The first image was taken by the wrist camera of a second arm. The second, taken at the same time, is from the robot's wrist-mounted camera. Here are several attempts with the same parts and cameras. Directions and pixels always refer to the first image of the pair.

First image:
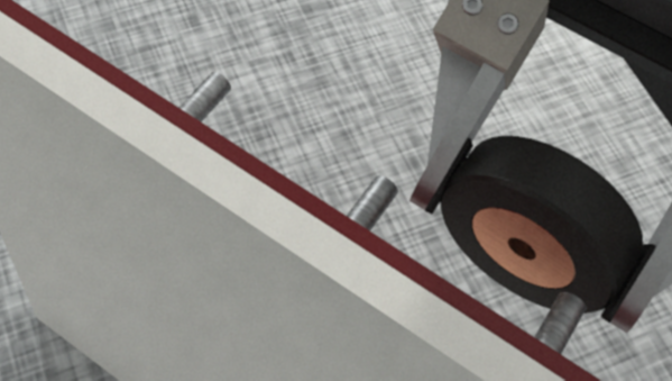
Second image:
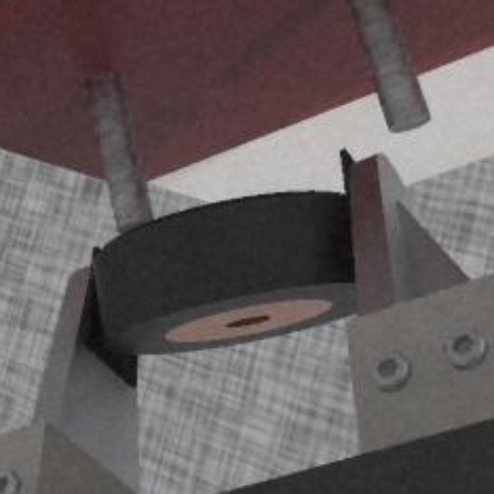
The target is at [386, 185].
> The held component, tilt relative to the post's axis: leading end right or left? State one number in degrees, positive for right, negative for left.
-2
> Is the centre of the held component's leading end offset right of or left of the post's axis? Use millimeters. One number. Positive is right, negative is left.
29.5
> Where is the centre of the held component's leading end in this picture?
[521, 248]
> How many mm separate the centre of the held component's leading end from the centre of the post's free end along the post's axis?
5.4 mm

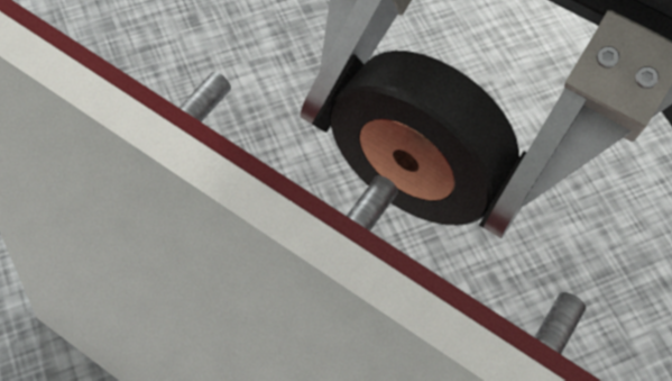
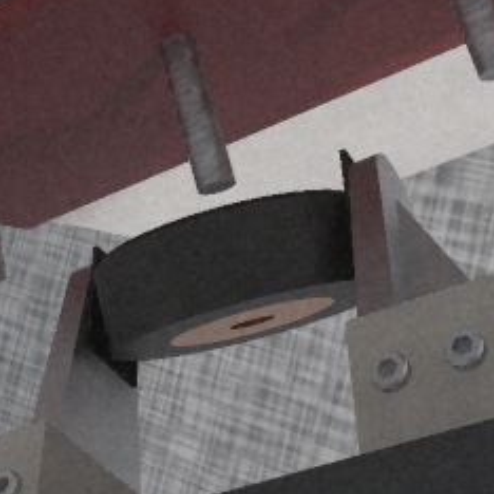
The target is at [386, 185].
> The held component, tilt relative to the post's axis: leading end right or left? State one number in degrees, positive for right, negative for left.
-1
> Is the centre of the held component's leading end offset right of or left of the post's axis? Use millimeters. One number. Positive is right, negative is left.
0.2
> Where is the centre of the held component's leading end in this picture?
[405, 160]
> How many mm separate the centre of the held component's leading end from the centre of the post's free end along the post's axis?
7.4 mm
